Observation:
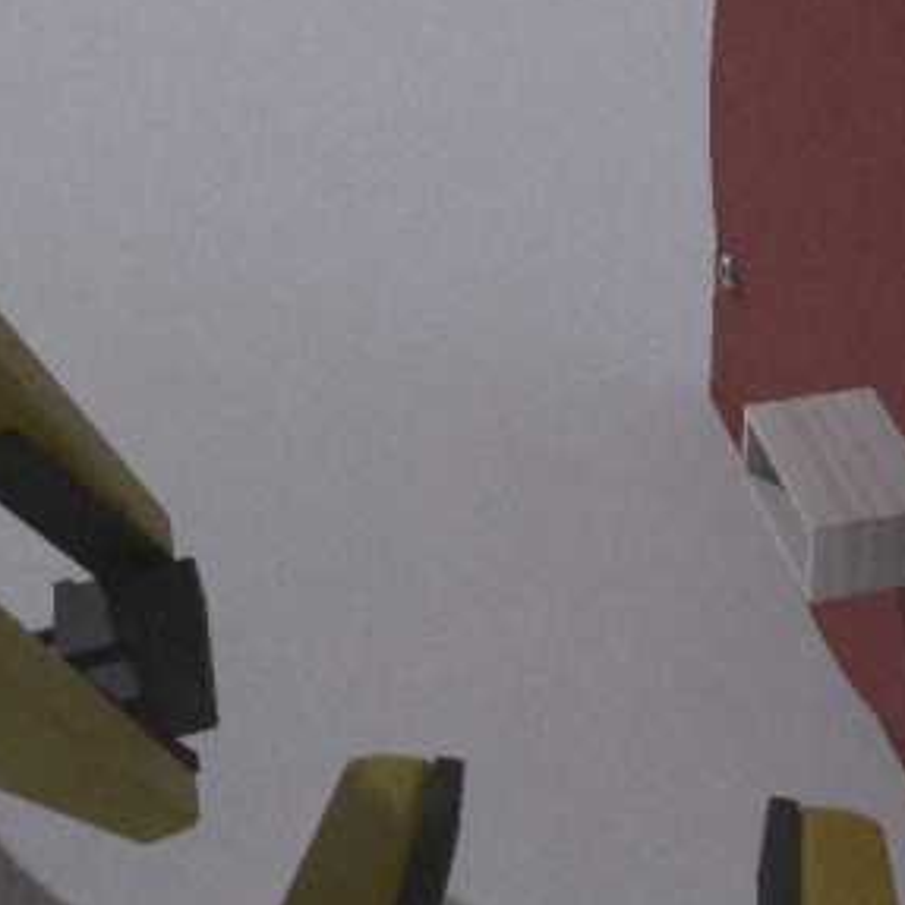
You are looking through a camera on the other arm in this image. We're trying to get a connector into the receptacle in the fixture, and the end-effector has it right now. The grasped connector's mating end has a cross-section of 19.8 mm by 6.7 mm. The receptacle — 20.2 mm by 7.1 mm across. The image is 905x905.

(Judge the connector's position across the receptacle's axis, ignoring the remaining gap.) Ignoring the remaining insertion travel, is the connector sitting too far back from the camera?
Yes.
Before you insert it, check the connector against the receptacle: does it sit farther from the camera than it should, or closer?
Farther
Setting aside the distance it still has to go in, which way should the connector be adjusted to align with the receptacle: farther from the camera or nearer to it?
Nearer
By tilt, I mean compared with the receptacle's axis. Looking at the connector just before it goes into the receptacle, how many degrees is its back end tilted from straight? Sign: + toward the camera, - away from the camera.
-5°
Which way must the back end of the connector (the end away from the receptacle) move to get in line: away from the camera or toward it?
Toward it
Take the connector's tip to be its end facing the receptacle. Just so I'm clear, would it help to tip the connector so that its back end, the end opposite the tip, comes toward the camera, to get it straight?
Yes
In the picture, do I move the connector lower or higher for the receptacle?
Move it higher in the picture.
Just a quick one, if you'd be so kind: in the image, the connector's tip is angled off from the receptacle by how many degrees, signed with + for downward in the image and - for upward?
-4°
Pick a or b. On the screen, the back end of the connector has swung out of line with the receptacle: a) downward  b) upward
a
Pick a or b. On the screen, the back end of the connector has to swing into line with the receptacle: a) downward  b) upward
b
